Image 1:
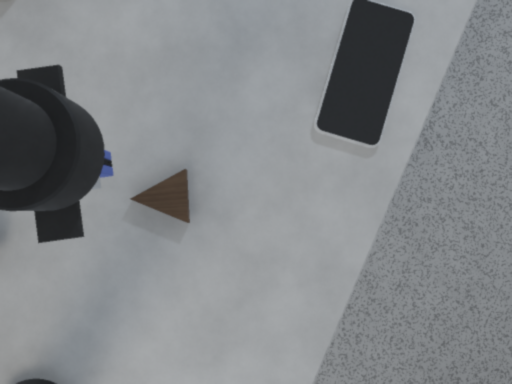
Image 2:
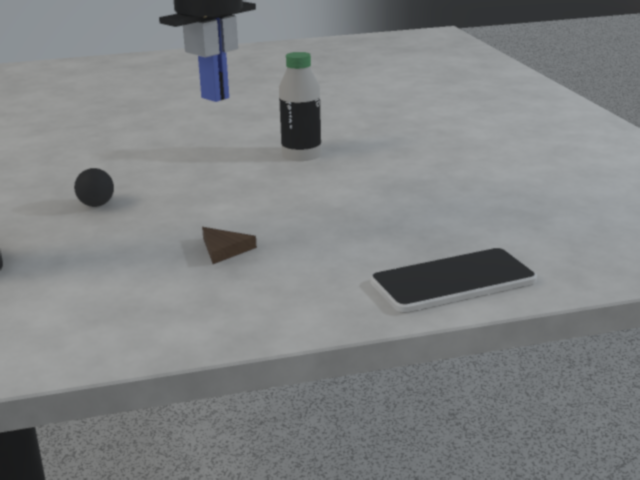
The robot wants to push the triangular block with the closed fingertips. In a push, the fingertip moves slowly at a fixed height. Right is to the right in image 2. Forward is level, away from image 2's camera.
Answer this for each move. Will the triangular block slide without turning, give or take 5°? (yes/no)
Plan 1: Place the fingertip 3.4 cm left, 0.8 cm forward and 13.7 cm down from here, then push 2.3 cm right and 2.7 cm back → yes
